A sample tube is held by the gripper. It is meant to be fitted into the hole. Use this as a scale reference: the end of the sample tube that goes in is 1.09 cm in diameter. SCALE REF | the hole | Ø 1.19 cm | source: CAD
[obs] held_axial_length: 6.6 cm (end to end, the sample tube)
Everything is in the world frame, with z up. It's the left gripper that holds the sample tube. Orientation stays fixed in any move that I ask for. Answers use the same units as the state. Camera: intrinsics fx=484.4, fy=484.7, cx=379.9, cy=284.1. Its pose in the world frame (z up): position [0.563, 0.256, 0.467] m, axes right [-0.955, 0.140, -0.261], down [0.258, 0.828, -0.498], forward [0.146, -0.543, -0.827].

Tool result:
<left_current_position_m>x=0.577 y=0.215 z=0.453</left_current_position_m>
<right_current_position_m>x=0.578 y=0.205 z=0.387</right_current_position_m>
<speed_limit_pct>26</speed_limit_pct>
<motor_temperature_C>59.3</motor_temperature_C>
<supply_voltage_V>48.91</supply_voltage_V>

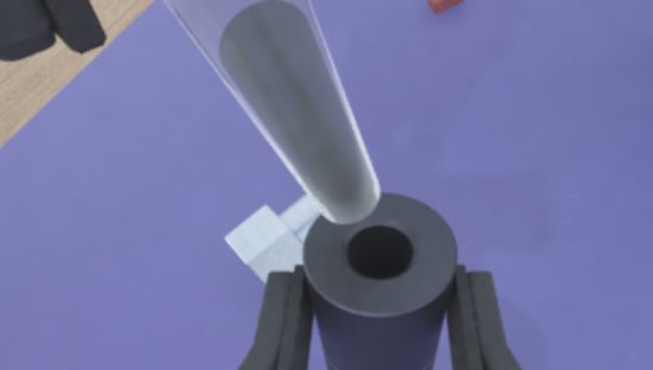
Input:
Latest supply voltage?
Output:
48.91 V

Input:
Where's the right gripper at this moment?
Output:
x=0.578 y=0.205 z=0.387

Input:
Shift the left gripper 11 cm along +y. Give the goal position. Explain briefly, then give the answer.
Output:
Now at x=0.577 y=0.215 z=0.453
Move by x=0.000 y=0.110 z=0.000
x: 0.577 + 0.000 = 0.577
y: 0.215 + 0.110 = 0.325
z: 0.453 + 0.000 = 0.453
Final answer: x=0.577 y=0.325 z=0.453
